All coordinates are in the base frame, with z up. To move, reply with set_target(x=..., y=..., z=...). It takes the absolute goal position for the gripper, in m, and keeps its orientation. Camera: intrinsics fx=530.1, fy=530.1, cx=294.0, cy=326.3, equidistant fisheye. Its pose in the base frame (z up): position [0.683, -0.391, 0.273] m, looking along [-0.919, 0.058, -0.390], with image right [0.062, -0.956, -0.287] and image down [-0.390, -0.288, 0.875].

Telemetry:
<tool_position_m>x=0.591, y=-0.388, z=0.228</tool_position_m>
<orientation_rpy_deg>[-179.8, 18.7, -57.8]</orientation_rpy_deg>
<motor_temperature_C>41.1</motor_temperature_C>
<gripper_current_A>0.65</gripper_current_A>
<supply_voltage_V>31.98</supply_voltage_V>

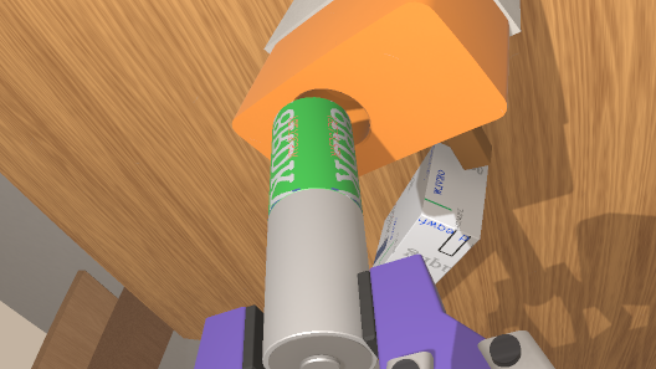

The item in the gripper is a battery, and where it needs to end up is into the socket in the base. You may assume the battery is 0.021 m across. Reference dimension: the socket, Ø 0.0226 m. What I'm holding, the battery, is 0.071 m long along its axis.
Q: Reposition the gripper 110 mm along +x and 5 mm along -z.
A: set_target(x=0.701, y=-0.388, z=0.223)
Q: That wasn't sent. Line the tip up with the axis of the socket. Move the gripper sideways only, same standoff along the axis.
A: set_target(x=0.586, y=-0.391, z=0.228)
